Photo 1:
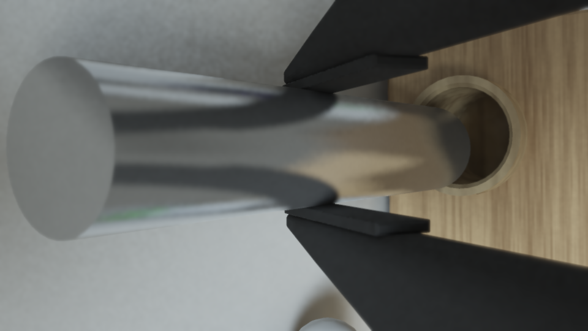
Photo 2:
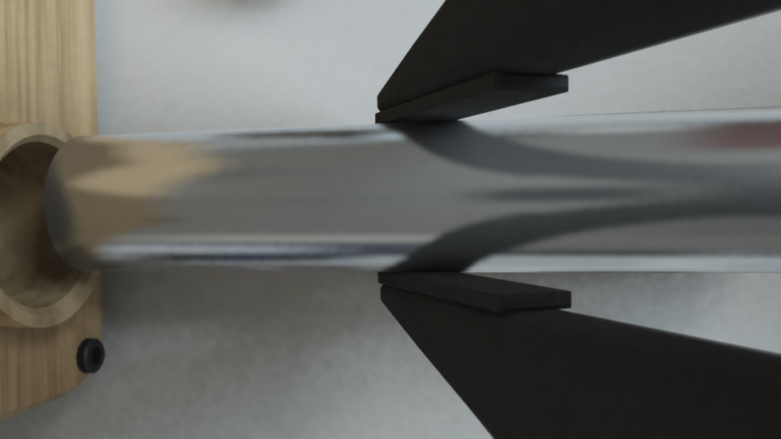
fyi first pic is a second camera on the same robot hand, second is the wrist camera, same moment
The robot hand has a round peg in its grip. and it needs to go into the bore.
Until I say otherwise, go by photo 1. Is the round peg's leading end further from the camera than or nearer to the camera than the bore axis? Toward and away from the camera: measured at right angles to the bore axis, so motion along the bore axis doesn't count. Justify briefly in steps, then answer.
Photo 1: leading end at (430, 148), bore at (458, 135)
Photo 2: leading end at (88, 203), bore at (47, 224)
Let g be the gap along the axis, d the offset away from photo 1's camera, and s the offset downward in photo 1
s ≈ 3.2 mm
In photo 1 it looks 6.4 mm out along the axis: 0.35 g + 0.94 d - 0.03 s = 6.4
In photo 2 it looks 5.5 mm out along the axis: 0.8 g + 0.6 d + 0.02 s = 5.5
Solving: g = 2.2 mm, d = 6.1 mm
Final answer: Further

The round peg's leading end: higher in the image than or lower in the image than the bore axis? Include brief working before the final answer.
Leading end at (430, 148), bore at (458, 135)
Gap along the axis ≈ 2.2 mm
Pushed straight in, it lands at (433, 148)
Its miss has a component of 13.2 px toward the bottom of the picture
Scale that way ≈ 4.16 px/mm
Offset = 13.2 / 4.16 = 3.2 mm
Final answer: Lower
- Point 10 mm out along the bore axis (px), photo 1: (442, 135)
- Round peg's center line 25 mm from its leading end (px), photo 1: (381, 148)
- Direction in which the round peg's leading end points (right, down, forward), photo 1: [0.58, -0.02, 0.81]
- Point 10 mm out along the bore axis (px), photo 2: (111, 223)
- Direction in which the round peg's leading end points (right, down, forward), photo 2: [-0.97, 0.01, 0.24]
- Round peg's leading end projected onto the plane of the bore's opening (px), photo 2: (75, 204)

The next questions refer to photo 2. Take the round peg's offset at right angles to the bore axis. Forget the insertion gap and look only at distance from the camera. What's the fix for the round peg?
Move it toward the camera.
